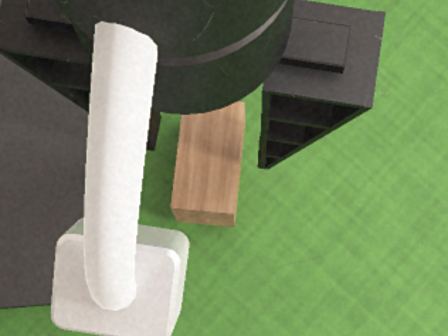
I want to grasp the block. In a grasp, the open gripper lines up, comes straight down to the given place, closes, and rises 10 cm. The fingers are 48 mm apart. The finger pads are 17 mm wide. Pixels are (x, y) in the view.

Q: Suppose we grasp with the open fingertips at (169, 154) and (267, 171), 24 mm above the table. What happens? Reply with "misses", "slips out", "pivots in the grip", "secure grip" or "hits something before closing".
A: secure grip
